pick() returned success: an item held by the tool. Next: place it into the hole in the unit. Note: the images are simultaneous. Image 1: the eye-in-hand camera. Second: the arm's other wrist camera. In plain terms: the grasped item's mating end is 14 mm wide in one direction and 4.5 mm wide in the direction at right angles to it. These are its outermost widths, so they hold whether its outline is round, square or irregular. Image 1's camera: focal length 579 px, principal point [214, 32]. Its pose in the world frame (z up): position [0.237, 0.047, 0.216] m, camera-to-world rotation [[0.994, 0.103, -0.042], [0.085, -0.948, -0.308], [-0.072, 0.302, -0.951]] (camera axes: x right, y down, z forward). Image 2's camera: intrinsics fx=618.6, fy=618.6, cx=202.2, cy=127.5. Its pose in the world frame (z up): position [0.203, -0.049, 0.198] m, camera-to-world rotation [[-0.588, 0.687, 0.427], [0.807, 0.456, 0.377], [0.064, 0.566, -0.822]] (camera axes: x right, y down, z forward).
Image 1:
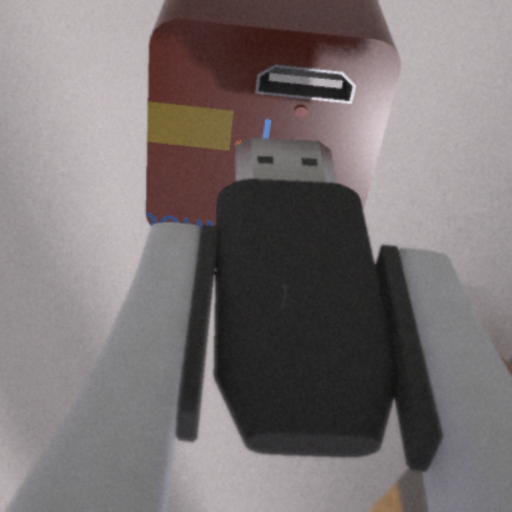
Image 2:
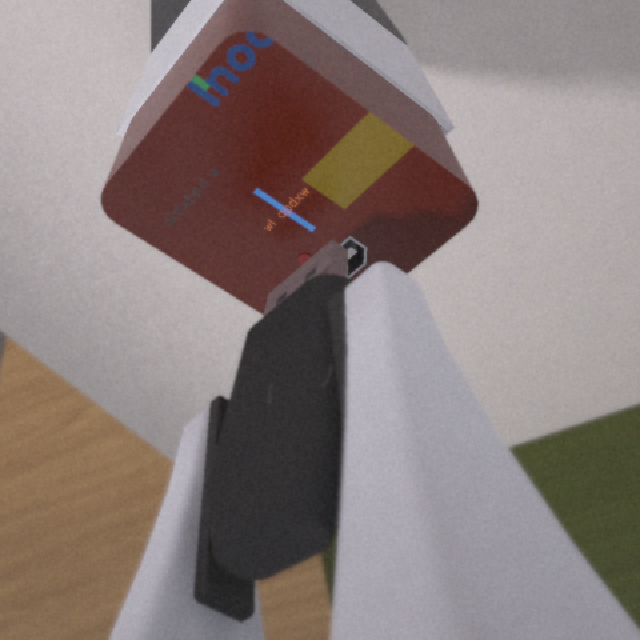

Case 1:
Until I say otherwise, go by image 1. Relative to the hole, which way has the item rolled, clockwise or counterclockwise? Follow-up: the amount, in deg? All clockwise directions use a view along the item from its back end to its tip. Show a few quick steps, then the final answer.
Across its tip, its midline runs from [235, 146] to [330, 150]
Matched to the hole, that would run from [236, 145] to [330, 151]
So it's rolled about 1° counterclockwise
=> counterclockwise, 1 degree

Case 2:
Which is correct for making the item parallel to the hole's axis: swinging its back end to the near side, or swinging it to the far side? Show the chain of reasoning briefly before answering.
If it were straight, the item would be seen about 39° from end-on
It's seen about 49° from end-on
Its back end leans 49 - 39 = 10° to the far side, so its tip points to the near side
=> near side

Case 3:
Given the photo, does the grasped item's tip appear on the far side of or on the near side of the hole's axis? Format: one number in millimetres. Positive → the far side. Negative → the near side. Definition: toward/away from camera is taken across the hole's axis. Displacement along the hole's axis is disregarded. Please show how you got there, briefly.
Image 1: tip at [283, 148], hole at [306, 83]
Image 2: tip at [311, 275], hole at [329, 274]
Let g be the gap along the axis, d the offset away from image 1's camera, and s the offset to the right in image 1
s ≈ -4.0 mm
In image 1 it looks 9.2 mm out along the axis: 0.55 g + 0.84 d + 0.03 s = 9.2
In image 2 it looks 0.0 mm out along the axis: 0.66 g - 0.45 d + 0.6 s = 0.0
Solving: g = 7.7 mm, d = 6.0 mm
=> 6.0
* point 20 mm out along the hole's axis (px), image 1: [314, 172]
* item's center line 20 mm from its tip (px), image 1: [295, 275]
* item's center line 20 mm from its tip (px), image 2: [294, 389]
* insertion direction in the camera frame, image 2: [0.09, -0.47, 0.88]
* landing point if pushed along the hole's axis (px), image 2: [308, 241]
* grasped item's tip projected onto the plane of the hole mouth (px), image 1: [282, 117]

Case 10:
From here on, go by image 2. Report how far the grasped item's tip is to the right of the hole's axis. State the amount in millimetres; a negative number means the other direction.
-2.6

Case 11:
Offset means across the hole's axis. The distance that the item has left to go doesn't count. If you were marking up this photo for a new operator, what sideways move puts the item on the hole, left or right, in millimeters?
Right, 2.6 mm
